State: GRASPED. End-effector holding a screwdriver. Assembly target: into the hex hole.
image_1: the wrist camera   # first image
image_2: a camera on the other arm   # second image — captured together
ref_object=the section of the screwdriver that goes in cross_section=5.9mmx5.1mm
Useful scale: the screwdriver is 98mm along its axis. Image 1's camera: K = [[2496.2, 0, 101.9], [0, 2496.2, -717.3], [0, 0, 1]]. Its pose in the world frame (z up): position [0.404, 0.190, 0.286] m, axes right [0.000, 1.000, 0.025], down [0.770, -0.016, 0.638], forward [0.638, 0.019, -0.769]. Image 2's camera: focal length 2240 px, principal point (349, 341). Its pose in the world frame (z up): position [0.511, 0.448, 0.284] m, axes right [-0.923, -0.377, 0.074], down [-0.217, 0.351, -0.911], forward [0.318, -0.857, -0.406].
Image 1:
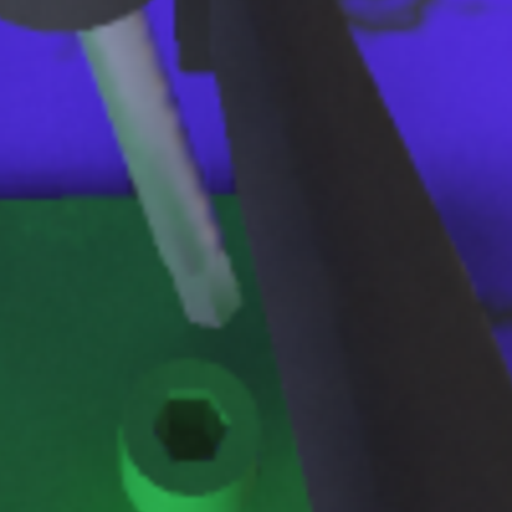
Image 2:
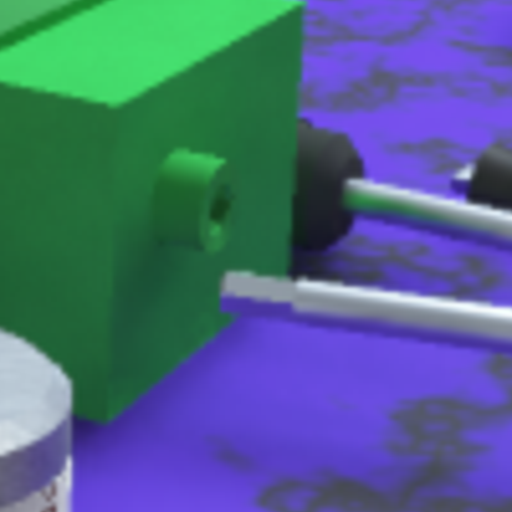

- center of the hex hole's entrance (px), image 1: (190, 426)
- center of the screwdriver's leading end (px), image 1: (212, 300)
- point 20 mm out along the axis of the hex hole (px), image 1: (196, 310)
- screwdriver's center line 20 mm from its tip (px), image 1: (171, 184)
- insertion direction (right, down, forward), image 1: [0.00, 0.77, 0.64]
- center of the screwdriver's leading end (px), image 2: (222, 291)
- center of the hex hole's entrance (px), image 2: (220, 207)
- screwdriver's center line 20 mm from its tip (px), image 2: (374, 312)
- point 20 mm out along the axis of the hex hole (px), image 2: (364, 238)
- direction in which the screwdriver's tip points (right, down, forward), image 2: [-0.98, -0.14, 0.14]
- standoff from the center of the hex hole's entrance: 2 mm
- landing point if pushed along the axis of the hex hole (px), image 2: (208, 288)
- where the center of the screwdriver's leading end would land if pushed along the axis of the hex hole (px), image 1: (212, 311)

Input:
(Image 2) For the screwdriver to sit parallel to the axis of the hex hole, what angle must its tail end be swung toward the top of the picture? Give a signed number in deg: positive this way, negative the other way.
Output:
-4.8

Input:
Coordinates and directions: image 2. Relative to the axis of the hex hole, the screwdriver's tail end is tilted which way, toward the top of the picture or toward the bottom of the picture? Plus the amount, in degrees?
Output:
4.8° up

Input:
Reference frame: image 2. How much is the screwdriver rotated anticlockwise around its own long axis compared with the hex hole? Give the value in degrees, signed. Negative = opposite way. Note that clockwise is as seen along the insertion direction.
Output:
-17.6

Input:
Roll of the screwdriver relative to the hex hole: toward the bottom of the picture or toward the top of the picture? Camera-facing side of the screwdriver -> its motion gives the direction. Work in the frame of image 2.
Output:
up

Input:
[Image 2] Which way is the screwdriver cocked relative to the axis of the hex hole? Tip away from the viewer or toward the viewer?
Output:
toward

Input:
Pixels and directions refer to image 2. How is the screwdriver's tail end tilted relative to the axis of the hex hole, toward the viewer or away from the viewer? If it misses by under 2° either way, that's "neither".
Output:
away

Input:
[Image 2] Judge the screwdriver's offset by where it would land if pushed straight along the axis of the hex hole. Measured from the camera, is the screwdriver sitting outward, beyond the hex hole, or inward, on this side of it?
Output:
Outward

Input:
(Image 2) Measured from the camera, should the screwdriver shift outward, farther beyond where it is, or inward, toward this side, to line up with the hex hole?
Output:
Inward

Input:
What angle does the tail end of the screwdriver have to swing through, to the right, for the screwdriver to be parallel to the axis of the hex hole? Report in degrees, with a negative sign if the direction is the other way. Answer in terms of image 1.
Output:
+11.7
